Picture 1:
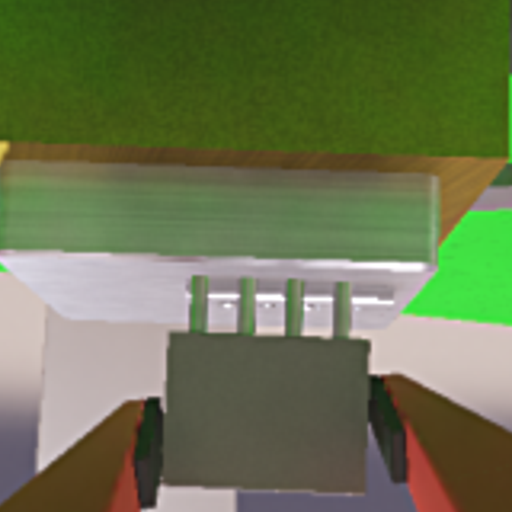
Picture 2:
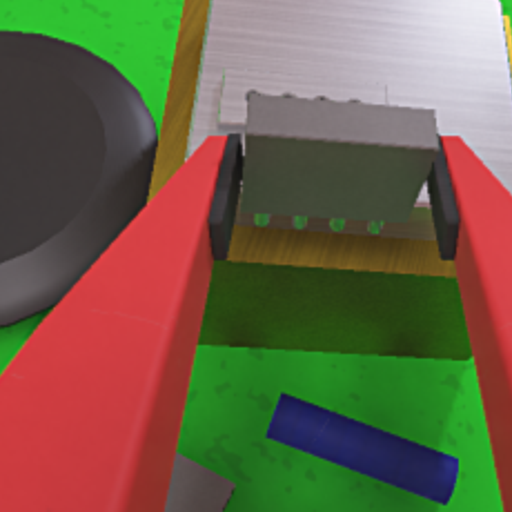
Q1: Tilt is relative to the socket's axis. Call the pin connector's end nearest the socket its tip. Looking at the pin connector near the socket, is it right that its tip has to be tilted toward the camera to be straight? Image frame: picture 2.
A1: No

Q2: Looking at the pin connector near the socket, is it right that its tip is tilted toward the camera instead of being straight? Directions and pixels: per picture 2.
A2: Yes

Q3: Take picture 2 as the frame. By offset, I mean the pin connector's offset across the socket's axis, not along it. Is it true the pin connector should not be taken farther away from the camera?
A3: No

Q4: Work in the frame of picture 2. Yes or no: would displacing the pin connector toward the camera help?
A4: No

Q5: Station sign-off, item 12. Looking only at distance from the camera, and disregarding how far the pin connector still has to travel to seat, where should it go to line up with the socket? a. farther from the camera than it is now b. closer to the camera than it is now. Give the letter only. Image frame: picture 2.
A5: a

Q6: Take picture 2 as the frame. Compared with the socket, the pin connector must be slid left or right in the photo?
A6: Left
